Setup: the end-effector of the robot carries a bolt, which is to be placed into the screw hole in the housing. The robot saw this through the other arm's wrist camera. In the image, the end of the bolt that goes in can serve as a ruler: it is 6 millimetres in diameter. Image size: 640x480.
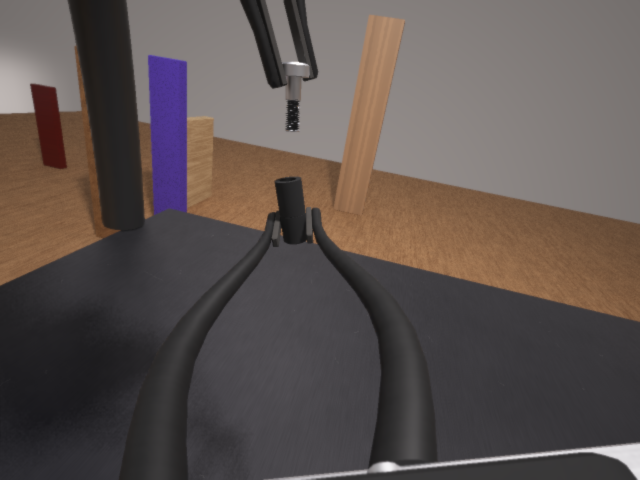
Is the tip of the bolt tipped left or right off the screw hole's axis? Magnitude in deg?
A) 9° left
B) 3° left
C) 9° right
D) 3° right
A
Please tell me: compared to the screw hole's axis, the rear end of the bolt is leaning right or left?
Right
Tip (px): (292, 131)
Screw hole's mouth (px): (287, 179)
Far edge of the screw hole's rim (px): (287, 177)
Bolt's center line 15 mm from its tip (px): (293, 89)
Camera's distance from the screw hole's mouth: 14.6 cm
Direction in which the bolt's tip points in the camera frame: [-0.05, 0.93, 0.37]
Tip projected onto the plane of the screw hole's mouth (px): (298, 179)
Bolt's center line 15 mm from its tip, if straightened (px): (287, 89)
